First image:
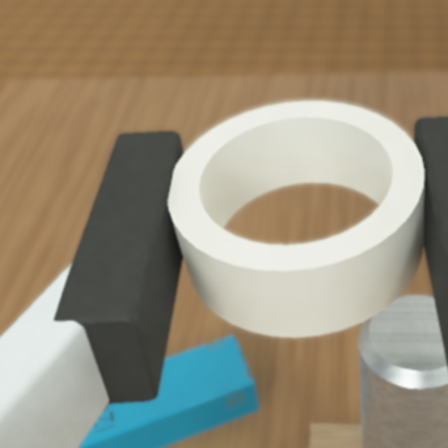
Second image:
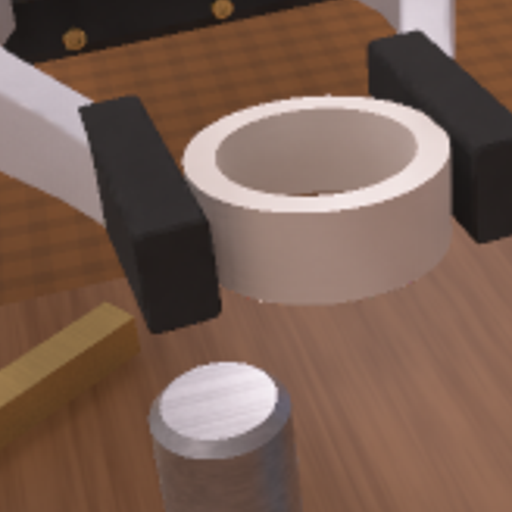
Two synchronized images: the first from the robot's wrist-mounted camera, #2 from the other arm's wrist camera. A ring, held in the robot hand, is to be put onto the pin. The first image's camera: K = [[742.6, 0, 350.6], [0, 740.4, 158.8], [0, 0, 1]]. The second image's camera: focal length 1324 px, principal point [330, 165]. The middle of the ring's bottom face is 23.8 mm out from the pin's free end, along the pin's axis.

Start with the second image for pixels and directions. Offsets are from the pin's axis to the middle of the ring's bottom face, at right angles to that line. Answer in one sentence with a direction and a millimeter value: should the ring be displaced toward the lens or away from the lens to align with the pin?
It should be displaced 5.0 mm toward the lens.

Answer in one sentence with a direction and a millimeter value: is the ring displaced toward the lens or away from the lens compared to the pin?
It is displaced 5.0 mm away from the lens.

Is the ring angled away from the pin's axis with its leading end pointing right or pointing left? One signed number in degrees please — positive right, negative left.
-1

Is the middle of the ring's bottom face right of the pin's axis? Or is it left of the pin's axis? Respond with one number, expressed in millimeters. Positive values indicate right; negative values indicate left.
18.3

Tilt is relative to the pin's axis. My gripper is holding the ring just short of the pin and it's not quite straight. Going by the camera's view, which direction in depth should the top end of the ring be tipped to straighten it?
Toward the camera

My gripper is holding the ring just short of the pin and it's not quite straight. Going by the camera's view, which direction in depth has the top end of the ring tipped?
Away from the camera

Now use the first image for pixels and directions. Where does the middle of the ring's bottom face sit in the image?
[305, 241]

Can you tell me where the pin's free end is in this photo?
[418, 331]

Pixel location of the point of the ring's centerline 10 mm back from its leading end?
[299, 196]

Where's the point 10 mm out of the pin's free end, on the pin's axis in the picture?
[419, 292]

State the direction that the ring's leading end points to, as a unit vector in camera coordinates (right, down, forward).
[0.06, 0.77, 0.64]

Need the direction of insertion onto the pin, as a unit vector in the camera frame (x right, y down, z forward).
[0.03, 0.81, 0.59]

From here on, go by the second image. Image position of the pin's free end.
[218, 399]

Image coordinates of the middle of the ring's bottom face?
[322, 237]

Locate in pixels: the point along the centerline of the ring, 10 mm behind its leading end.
[318, 176]

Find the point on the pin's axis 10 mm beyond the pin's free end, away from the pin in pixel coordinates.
[210, 347]

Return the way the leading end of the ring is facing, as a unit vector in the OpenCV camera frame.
[0.06, 0.90, 0.44]

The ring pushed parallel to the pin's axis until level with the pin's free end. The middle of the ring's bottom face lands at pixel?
[333, 363]

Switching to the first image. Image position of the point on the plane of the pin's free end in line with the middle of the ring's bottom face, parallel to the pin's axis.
[313, 339]

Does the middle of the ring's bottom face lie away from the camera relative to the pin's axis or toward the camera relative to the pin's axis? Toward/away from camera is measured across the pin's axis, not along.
toward

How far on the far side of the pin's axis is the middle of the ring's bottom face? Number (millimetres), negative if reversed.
-1.5
